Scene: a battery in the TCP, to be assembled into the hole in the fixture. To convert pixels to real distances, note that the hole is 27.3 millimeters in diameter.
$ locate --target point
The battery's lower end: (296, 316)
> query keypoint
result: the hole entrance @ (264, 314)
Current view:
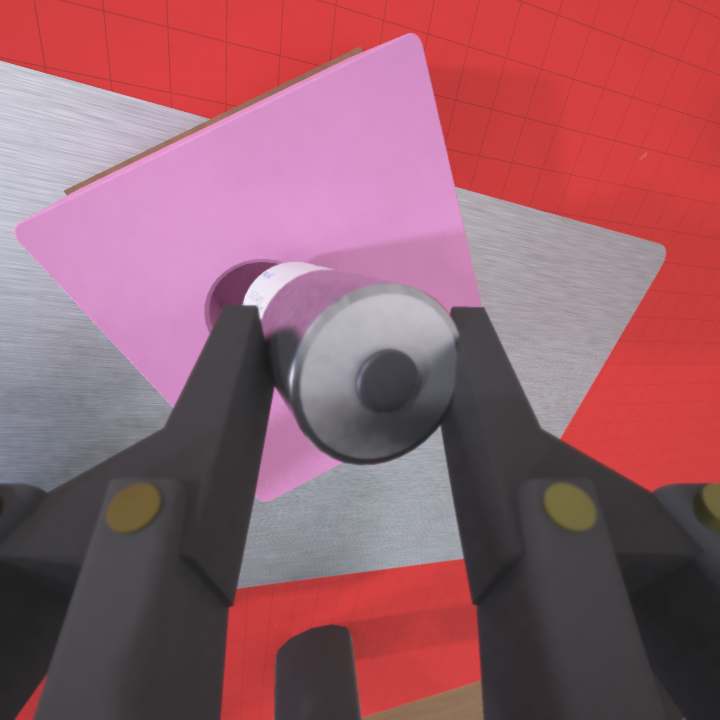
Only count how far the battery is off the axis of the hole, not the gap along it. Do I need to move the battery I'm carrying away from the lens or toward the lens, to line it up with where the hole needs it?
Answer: I need to move it away from the lens.

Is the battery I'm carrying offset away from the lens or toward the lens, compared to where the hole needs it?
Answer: It's offset toward the lens.

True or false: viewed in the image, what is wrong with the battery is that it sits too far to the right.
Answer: True

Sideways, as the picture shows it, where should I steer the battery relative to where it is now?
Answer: Further left

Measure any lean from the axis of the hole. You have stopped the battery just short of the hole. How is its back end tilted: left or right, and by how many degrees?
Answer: Right, 8.2°

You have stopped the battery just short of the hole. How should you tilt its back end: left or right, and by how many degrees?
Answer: Left, 8.2°

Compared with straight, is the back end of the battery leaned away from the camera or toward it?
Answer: Toward the camera

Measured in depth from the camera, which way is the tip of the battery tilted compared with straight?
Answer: Away from the camera

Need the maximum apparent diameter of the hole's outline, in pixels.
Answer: 107

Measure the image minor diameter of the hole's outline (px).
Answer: 96

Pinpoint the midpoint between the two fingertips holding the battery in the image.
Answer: (354, 350)

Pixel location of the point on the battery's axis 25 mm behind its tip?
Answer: (328, 339)

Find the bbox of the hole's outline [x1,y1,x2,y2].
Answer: [209, 263, 315, 359]

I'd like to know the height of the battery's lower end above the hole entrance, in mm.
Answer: 9.5

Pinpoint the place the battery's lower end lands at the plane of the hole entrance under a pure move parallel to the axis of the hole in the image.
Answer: (290, 301)
